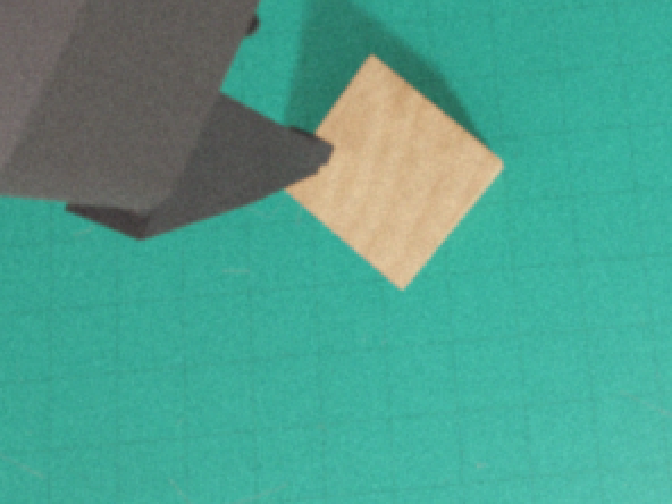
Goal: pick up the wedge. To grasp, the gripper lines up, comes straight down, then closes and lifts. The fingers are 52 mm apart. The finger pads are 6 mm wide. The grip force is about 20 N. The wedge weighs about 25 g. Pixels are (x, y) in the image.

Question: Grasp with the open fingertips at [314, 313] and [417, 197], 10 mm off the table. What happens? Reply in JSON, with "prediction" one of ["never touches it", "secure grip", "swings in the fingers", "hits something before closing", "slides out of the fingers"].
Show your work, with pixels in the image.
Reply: Way in: a finger hits the wedge at [425, 175].
Answer: {"prediction": "hits something before closing"}
